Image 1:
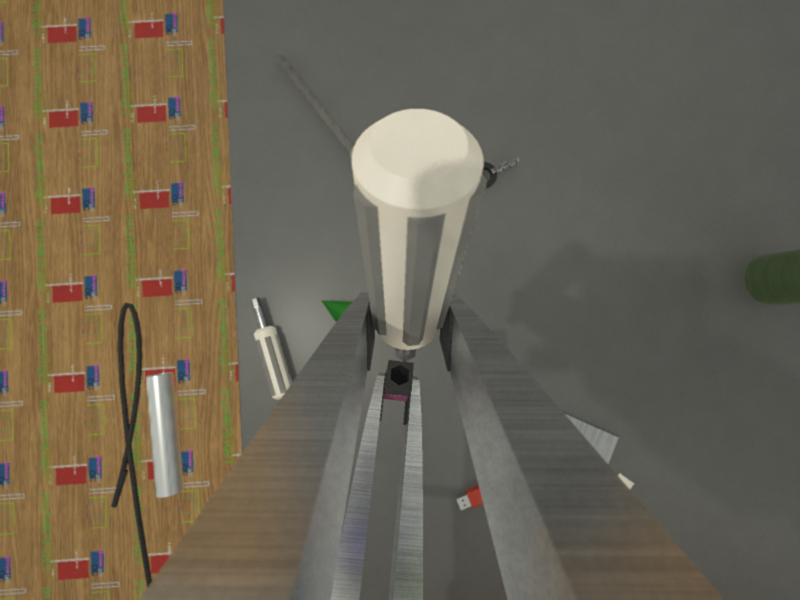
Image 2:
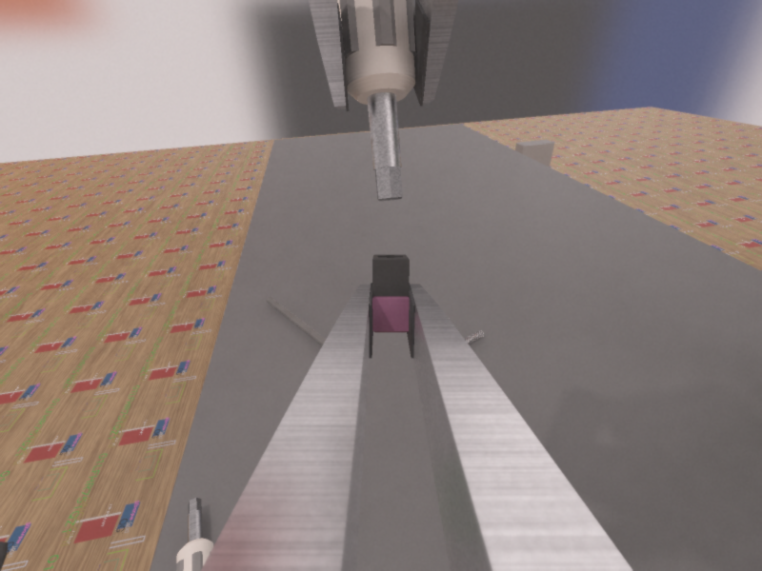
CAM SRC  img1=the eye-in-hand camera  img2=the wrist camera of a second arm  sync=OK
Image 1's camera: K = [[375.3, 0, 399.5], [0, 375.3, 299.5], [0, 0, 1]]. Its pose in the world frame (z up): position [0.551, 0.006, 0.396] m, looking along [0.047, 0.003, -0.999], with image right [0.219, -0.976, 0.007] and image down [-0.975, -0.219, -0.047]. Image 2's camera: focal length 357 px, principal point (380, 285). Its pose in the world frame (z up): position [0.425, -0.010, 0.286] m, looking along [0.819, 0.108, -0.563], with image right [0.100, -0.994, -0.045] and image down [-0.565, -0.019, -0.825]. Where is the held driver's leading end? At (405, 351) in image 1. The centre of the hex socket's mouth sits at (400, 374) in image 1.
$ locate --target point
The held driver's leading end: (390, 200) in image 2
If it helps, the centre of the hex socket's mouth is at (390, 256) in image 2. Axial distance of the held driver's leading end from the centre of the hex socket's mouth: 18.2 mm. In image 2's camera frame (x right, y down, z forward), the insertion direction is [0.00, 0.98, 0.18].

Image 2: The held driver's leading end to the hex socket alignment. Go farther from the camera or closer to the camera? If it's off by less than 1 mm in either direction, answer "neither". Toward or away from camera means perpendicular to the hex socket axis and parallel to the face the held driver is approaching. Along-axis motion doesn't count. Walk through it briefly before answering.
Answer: Image 2: leading end at (390, 200), hex socket at (390, 256)
Image 1: leading end at (405, 351), hex socket at (400, 374)
Let g be the gap along the axis, d the offset away from image 2's camera, and s the offset to the right in image 2
s ≈ -0.2 mm
In image 2 it looks 18.6 mm out along the axis: 1.0 g + 0.1 d = 18.6
In image 1 it looks 9.4 mm out along the axis: 0.28 g + 0.94 d + 0.22 s = 9.4
Solving: g = 18.1 mm, d = 4.6 mm
=> Closer
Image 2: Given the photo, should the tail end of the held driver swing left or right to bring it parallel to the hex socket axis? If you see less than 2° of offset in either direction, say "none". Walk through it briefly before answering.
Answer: Leading end at (390, 200)
50 mm back along its center line: (376, 31)
If it were straight, that would be at (390, 32)
The difference has a component of 14.4 px left
At about 3.28 px/mm, that's 14.4 / 3.28 = 4.4 mm
Its tail end leans asin(4.4 / 50) = 5° that way, so its leading end points right
=> Right
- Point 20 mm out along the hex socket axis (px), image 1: (405, 361)
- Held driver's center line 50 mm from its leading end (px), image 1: (408, 296)
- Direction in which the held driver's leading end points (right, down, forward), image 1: [-0.01, 0.44, 0.90]
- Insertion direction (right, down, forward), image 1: [-0.10, 0.44, 0.89]
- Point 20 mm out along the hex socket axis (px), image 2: (390, 193)
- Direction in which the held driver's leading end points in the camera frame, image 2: [0.09, 0.98, 0.19]
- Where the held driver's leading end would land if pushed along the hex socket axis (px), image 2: (389, 255)
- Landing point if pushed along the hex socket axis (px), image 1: (400, 364)
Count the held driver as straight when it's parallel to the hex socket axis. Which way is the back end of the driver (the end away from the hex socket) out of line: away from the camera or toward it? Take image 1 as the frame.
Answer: Toward it
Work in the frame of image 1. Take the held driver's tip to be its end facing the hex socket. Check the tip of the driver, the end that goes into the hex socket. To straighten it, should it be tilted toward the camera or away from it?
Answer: Toward the camera
